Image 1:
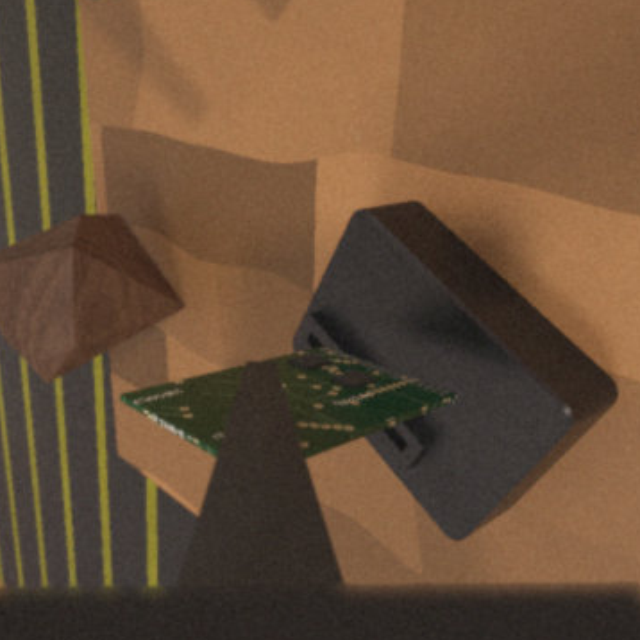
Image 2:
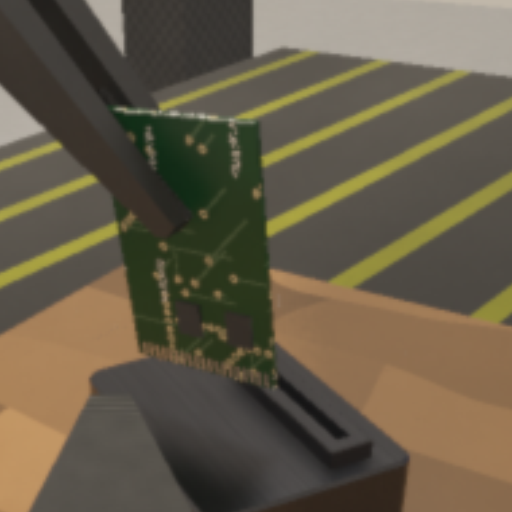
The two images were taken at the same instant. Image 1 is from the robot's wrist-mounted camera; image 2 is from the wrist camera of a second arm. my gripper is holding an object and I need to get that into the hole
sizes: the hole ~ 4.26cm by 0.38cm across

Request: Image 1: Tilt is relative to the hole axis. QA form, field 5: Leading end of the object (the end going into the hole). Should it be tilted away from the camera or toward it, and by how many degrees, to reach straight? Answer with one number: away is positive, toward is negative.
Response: -5.0°
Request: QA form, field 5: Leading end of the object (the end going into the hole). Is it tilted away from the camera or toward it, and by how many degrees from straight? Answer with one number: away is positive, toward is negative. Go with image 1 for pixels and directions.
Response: 5.0°
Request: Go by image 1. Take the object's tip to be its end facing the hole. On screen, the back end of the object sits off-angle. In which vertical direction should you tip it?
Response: Down
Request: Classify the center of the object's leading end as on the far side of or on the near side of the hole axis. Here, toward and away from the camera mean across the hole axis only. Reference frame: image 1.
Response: Near side
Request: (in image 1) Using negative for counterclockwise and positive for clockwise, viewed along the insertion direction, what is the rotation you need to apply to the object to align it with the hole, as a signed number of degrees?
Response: +28.7°
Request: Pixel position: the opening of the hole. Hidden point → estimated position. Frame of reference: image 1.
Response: x=354, y=389
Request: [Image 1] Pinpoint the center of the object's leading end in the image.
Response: x=385, y=371
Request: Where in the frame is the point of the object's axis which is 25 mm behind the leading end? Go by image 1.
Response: x=314, y=392
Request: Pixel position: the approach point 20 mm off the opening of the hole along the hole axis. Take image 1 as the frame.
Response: x=300, y=410
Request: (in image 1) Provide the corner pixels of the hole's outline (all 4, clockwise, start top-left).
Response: x=311, y=331, x=408, y=444, x=401, y=452, x=306, y=340
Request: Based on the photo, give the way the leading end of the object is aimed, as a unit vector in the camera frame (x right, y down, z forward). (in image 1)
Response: [0.72, -0.16, 0.67]
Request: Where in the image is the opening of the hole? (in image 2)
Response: x=296, y=396
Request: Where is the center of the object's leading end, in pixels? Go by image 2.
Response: x=205, y=369
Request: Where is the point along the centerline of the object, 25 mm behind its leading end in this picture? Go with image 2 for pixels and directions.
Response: x=193, y=275
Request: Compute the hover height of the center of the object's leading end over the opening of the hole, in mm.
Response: 8.8
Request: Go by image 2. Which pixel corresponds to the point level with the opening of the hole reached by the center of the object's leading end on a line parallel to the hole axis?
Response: x=206, y=400
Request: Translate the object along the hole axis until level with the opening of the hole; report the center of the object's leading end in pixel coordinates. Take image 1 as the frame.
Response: x=409, y=362
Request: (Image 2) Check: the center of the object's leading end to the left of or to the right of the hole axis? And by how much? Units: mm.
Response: 22.4 mm left
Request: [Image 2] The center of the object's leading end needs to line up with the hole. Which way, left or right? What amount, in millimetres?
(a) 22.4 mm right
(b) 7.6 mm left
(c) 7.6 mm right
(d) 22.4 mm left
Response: a
